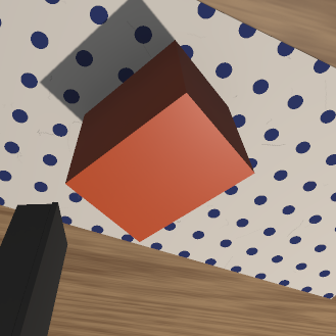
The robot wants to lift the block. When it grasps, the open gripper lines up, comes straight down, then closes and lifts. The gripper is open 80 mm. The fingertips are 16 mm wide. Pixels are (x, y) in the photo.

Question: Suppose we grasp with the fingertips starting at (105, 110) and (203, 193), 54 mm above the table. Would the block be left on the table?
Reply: No
